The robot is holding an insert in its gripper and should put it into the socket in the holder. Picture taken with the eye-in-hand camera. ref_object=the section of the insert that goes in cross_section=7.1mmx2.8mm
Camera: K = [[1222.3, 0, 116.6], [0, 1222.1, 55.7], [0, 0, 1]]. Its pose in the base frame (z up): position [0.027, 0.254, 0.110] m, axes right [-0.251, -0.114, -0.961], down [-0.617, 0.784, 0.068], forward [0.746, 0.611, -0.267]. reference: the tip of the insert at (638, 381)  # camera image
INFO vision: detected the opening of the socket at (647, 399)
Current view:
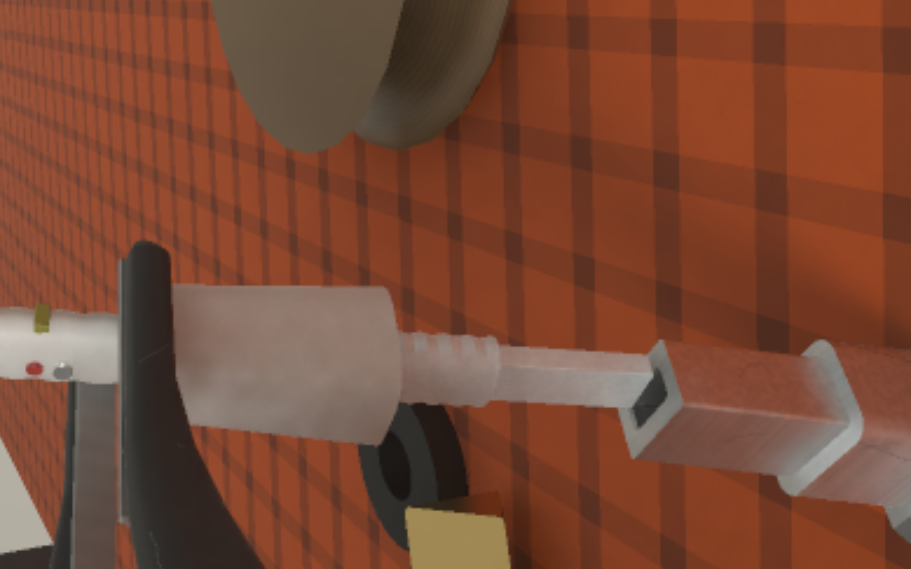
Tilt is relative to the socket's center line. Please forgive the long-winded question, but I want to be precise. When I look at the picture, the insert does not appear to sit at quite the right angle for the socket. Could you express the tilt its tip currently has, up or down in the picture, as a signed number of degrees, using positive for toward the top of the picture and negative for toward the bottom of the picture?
+3°

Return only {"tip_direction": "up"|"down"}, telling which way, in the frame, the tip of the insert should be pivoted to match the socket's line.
{"tip_direction": "down"}

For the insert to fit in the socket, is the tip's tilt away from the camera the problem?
No

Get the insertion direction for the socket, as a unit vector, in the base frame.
[-0.28, 0.03, -0.96]

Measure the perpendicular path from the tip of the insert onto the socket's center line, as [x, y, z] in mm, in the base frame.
[-2.1, 0.3, 0.6]

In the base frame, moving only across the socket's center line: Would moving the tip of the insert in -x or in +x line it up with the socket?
-x

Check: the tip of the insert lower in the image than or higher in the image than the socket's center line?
Higher

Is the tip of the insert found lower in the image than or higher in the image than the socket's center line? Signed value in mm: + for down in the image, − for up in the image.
-1.8

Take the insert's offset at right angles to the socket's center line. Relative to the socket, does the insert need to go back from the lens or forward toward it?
Forward toward the lens, 1.1 mm.

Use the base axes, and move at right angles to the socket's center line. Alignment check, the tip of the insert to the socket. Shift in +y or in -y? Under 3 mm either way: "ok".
ok

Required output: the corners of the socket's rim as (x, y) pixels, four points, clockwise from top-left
(658, 368), (666, 395), (636, 429), (628, 403)

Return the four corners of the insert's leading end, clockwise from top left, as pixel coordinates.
(647, 353), (654, 375), (631, 409), (623, 388)

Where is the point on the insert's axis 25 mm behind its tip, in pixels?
(421, 368)

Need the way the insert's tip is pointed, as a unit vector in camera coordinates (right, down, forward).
[1.00, 0.07, 0.05]

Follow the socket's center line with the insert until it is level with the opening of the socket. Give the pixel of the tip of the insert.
(642, 382)
